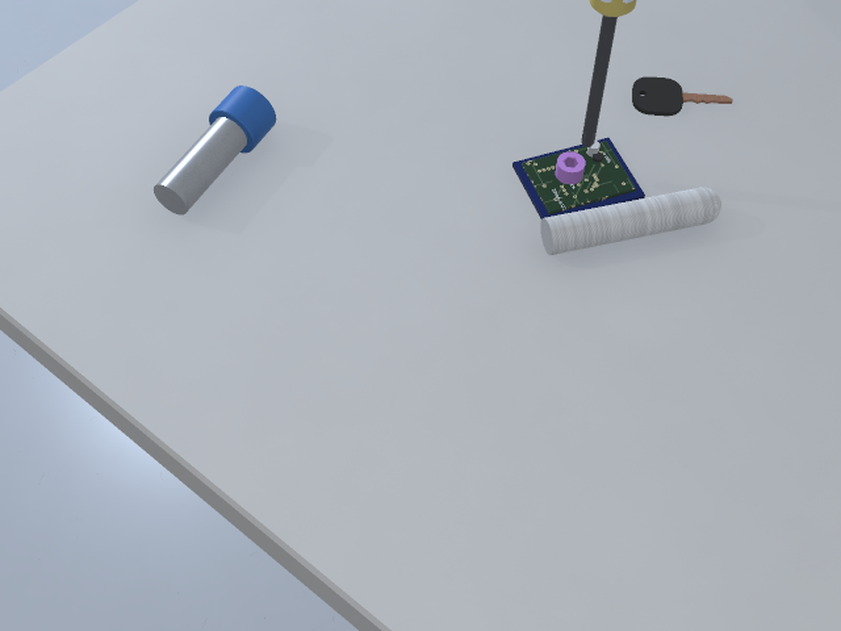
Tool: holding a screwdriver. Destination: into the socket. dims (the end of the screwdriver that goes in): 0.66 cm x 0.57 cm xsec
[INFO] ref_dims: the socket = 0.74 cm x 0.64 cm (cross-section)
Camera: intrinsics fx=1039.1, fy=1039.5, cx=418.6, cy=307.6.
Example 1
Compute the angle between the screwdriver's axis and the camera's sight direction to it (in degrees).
46°

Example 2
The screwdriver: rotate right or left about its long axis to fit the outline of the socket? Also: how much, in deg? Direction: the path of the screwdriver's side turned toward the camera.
Hard to tell from this view: probably between 24° left and 8° right. A closer look or another angle would help.

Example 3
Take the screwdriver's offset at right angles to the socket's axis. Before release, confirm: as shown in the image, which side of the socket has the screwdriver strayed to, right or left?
Right

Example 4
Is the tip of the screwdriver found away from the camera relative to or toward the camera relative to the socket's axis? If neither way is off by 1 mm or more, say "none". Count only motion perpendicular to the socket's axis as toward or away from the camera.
Away

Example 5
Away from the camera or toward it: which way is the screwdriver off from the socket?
away

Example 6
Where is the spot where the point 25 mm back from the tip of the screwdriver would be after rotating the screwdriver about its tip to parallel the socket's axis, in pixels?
(594, 106)

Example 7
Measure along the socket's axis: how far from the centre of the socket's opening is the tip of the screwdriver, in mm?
10.6 mm

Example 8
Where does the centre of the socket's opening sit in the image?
(571, 162)

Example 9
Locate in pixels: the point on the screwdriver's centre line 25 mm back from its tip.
(594, 106)

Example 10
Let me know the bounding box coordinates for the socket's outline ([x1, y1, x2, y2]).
[564, 157, 578, 167]

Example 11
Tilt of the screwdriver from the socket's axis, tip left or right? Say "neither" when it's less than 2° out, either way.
neither

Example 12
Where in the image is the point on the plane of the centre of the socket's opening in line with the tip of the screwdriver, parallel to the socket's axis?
(584, 158)

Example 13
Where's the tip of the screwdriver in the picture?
(587, 143)

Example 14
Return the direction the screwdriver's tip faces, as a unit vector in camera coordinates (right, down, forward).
[0.00, 0.59, 0.81]

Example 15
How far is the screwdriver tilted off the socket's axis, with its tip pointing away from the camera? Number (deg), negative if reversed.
-1

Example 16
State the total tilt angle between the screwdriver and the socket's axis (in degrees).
1°
